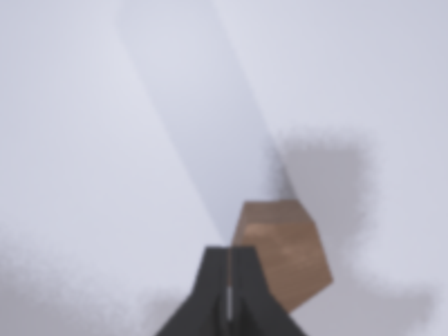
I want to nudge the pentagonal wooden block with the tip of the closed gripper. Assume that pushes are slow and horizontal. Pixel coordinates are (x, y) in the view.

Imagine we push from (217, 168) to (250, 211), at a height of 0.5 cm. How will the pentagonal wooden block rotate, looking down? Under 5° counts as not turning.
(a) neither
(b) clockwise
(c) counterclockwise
a
